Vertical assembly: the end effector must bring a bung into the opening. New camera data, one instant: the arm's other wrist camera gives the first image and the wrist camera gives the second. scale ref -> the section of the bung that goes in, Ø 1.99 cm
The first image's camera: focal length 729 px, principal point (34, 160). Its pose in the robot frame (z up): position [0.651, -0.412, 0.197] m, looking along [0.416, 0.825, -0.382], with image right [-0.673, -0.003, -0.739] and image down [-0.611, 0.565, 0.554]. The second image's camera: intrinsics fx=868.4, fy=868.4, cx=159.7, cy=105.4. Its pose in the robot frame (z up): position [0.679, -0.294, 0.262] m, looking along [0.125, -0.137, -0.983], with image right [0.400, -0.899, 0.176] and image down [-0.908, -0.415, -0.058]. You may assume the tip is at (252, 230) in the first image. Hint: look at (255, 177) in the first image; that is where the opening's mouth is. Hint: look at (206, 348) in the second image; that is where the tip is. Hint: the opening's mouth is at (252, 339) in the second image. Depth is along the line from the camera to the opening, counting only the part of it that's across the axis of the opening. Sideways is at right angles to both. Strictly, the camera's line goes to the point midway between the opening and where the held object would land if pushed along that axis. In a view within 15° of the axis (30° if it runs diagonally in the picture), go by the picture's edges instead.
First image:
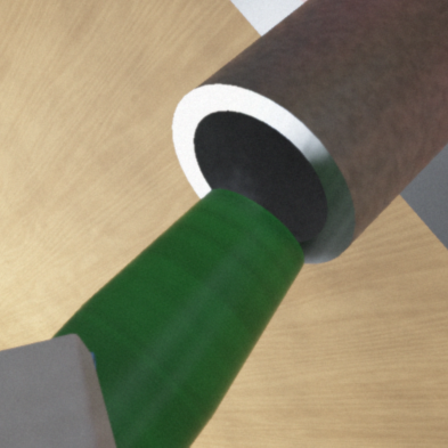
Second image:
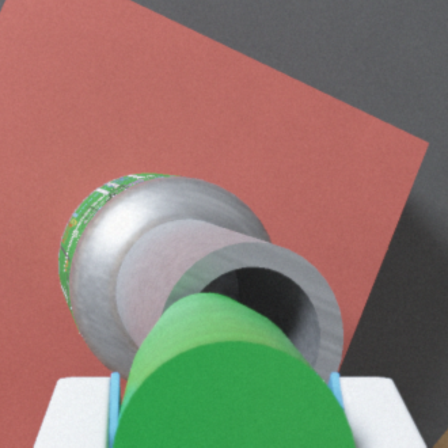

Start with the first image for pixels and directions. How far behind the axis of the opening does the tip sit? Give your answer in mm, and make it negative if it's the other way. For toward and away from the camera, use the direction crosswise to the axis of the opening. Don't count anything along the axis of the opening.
+5.5
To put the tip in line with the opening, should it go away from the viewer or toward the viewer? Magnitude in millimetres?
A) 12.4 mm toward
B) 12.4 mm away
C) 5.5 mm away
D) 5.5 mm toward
D
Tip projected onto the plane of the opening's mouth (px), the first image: (263, 219)
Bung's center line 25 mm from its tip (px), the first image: (129, 378)
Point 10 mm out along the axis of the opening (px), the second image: (273, 355)
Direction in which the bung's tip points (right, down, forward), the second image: [0.00, 0.05, 1.00]
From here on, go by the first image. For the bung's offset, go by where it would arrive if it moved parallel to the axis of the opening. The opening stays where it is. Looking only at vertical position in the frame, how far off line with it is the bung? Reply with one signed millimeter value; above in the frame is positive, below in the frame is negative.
-4.6 mm
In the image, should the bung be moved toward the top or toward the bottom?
Top
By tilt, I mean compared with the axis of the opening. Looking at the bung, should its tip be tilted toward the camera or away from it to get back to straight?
away
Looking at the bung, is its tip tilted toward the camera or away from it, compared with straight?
toward
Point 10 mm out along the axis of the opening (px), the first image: (203, 224)
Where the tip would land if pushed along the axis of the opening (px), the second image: (202, 344)
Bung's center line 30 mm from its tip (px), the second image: (222, 415)
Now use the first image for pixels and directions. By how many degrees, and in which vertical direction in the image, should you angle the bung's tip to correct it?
6° down
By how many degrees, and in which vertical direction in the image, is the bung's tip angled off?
6° up
